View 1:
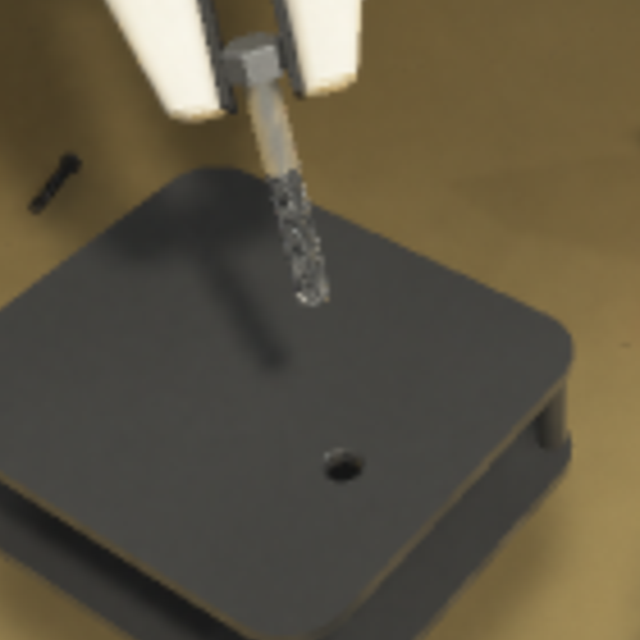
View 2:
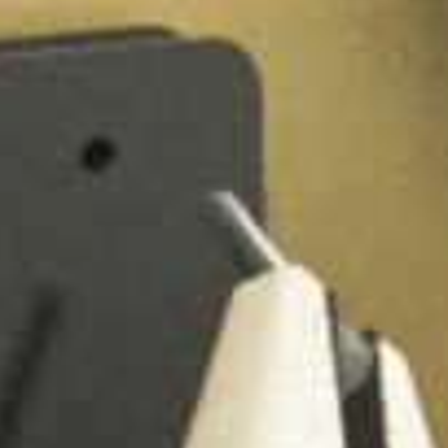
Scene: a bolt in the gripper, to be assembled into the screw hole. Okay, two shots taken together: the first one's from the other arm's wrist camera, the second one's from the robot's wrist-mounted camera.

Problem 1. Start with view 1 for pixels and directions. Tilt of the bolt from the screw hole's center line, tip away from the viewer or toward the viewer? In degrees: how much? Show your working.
If it were straight, the bolt would be seen about 47° from end-on
It's seen about 63° from end-on
Its back end leans 63 - 47 = 16° away from the viewer, so its tip points toward the viewer
=> Toward, 16°
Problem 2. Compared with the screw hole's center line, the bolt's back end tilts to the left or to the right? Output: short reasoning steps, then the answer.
Tip at (314,296)
30 mm back along its center line: (266,105)
If it were straight, that would be at (295,131)
The difference has a component of 27.0 px to the left
At about 7.5 px/mm, that's 27.0 / 7.5 = 3.6 mm
Its back end leans asin(3.6 / 30) = 7° that way, so its tip points to the right
=> Left
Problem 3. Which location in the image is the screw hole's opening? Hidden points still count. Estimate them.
(342,464)
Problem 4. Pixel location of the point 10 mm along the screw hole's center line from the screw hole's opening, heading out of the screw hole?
(338,421)
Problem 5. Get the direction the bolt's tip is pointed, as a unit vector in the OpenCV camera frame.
[0.17, 0.89, 0.41]
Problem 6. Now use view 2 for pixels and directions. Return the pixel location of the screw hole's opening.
(98,157)
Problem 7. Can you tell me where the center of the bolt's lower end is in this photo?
(216,204)
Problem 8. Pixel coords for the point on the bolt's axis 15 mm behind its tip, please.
(258,261)
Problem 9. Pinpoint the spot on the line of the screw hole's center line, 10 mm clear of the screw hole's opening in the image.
(122,168)
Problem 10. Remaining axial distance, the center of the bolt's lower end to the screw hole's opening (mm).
38.1 mm
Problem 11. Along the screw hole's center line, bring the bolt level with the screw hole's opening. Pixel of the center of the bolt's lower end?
(110,155)
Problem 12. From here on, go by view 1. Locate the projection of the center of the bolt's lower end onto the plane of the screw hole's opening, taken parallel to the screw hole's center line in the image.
(333,473)
